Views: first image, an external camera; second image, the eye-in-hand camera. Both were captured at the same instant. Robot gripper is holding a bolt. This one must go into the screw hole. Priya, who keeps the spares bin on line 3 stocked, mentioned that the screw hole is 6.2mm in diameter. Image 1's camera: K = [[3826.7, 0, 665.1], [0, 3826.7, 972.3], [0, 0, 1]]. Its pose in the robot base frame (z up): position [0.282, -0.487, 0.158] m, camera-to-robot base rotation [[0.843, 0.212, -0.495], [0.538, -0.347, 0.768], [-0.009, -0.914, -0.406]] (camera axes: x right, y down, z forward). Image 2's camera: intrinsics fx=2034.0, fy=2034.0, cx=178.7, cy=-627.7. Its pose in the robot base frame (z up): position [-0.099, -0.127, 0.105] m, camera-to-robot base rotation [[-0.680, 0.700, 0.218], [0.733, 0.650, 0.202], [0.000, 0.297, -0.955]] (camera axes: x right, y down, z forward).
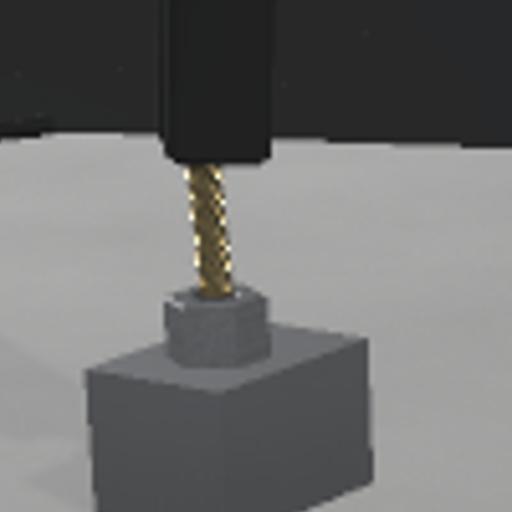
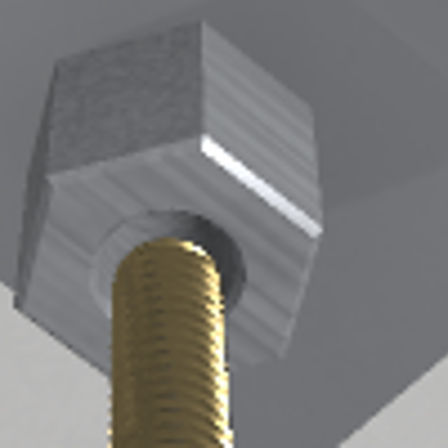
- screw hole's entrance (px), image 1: [215, 295]
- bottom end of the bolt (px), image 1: [216, 293]
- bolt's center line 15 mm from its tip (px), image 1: [205, 184]
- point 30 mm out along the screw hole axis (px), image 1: [202, 75]
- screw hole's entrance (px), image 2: [167, 274]
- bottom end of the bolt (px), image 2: [167, 281]
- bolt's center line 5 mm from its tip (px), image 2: [169, 363]
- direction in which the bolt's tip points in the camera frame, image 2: [-0.02, -0.26, 0.97]
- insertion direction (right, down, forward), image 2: [0.00, -0.30, 0.95]
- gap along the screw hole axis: 0.0 cm
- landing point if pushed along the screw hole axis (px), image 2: [167, 277]
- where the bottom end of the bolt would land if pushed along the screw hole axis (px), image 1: [216, 295]

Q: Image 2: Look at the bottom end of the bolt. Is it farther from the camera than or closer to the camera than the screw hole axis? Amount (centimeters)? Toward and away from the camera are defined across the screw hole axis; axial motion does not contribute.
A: 0.0 cm

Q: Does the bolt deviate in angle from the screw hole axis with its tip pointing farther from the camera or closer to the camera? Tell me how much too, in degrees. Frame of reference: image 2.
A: farther, 2°

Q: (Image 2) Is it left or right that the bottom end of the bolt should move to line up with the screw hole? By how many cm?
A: 0.0 cm

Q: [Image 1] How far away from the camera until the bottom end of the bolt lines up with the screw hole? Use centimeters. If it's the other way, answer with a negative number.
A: 0.0
